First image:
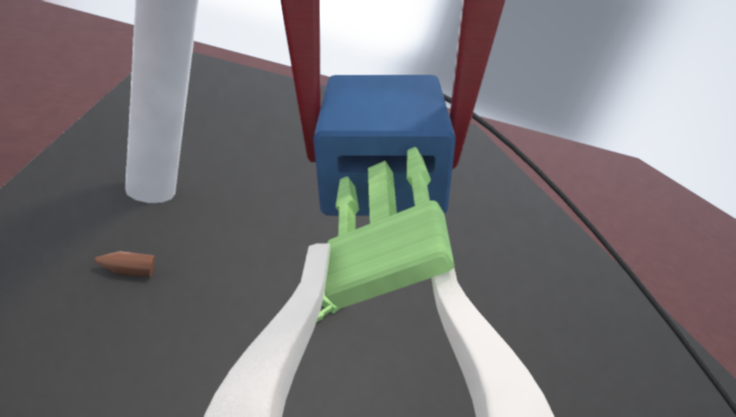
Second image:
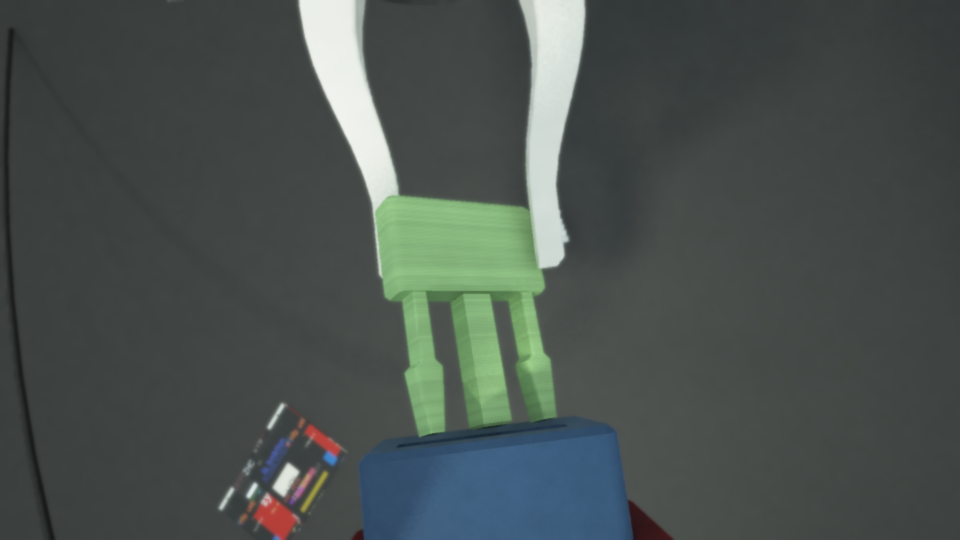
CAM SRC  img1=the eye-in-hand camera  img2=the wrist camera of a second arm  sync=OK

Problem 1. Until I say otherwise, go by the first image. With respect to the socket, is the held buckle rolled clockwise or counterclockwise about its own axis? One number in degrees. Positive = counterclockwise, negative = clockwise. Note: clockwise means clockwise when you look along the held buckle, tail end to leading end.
27.5

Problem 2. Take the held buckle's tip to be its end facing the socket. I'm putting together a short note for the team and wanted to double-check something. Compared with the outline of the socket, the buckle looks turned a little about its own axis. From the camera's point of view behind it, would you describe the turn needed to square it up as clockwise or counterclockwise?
Clockwise

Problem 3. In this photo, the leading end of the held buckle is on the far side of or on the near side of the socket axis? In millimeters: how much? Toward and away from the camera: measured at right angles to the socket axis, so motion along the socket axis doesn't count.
Far side, 1.3 mm

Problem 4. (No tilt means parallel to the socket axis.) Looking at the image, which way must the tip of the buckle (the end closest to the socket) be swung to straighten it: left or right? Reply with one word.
right

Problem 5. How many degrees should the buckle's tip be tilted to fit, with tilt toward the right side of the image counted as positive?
2.1°

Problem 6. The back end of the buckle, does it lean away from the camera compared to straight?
Yes

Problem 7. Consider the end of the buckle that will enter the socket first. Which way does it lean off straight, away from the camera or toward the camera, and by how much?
Toward the camera, 8.1°

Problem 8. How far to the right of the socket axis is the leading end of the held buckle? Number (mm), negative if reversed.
-2.0

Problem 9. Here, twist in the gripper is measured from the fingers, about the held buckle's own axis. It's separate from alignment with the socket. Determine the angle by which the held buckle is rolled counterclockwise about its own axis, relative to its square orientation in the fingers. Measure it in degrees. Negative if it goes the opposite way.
27.3

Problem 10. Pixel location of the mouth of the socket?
[386, 164]

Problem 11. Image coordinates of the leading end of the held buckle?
[380, 169]

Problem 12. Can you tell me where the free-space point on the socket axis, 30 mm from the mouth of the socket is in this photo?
[387, 216]

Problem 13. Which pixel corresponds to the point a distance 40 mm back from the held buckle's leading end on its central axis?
[386, 259]

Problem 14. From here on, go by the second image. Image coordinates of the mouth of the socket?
[482, 435]

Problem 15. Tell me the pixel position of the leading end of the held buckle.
[490, 426]

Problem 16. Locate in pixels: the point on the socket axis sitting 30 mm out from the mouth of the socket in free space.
[465, 286]

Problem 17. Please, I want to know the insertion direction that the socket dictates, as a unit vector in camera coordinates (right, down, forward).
[0.12, 0.98, -0.18]

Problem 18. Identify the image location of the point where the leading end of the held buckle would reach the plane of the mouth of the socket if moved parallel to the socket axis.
[491, 433]

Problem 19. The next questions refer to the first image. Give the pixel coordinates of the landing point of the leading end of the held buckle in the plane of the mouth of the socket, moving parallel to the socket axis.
[380, 167]

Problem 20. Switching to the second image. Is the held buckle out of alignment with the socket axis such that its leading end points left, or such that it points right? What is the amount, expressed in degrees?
Right, 2.6°

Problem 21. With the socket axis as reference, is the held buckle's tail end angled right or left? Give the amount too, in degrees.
Left, 2.6°
